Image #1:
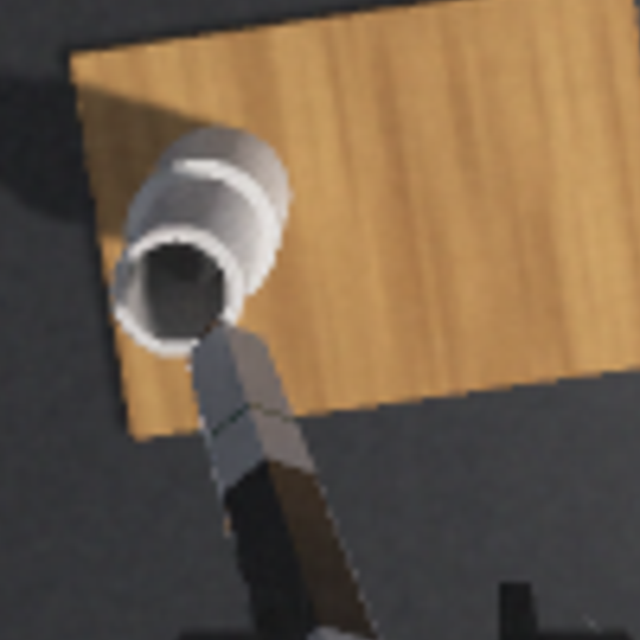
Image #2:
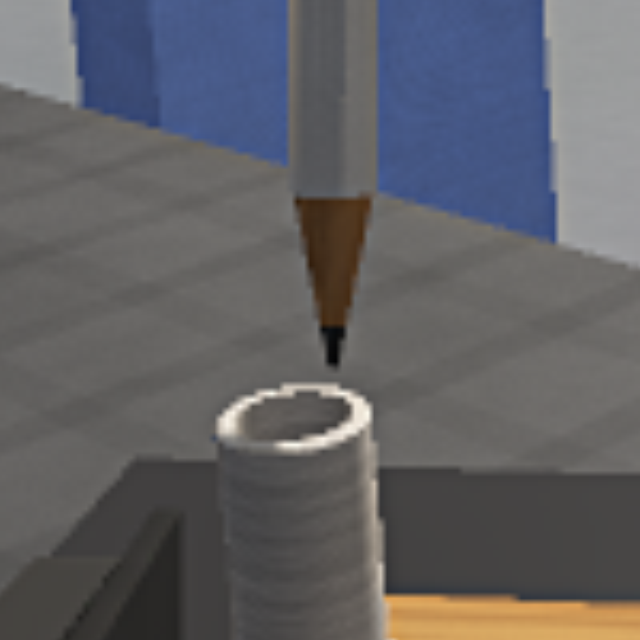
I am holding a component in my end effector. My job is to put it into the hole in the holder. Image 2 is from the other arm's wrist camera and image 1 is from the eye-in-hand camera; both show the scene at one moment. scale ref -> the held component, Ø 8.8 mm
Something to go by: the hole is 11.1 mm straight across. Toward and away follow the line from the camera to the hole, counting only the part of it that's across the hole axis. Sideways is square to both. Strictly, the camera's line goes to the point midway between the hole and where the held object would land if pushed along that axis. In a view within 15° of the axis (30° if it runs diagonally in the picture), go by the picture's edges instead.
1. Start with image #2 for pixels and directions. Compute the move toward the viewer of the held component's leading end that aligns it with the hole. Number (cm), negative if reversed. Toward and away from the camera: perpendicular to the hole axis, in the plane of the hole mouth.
0.3
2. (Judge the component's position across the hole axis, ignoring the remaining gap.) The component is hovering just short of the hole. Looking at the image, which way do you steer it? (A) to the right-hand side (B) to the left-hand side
B
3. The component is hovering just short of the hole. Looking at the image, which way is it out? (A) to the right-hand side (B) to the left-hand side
A
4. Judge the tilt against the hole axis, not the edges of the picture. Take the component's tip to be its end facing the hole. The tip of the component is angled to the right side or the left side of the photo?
It is angled to the left side.
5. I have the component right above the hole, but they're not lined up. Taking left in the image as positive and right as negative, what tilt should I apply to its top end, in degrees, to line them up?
5°
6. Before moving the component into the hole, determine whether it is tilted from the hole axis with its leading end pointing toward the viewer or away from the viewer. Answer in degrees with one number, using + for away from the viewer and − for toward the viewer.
-9
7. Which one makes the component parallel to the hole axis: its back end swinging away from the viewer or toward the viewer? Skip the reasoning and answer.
Toward
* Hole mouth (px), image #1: (176, 292)
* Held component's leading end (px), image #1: (215, 320)
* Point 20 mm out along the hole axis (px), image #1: (152, 344)
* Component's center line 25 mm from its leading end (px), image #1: (236, 391)
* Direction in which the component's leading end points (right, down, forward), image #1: [-0.17, -0.09, 0.98]
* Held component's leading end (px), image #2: (333, 367)
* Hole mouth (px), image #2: (292, 416)
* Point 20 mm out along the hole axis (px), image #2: (274, 209)
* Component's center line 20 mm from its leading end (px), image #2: (333, 154)
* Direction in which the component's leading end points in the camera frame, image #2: [0.00, 1.00, 0.00]
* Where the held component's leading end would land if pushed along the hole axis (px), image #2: (335, 398)
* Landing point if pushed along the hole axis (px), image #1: (217, 313)
